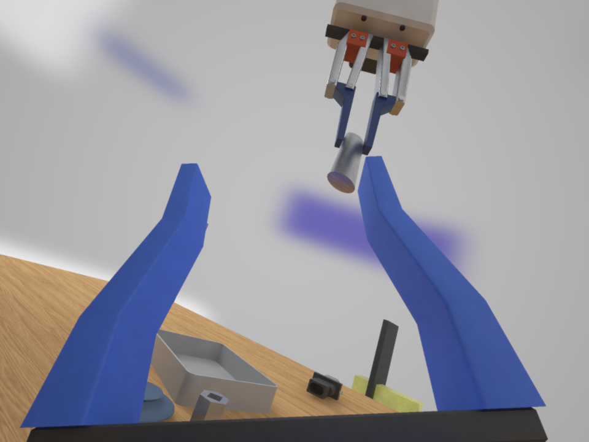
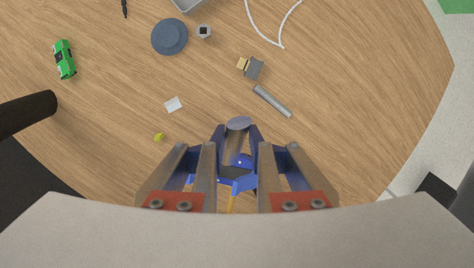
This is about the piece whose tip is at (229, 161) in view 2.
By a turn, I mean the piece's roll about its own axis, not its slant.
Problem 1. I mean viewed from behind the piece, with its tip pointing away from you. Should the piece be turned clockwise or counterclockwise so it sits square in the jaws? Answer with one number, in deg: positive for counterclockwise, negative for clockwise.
-18
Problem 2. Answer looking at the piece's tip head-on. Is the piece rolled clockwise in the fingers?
Yes
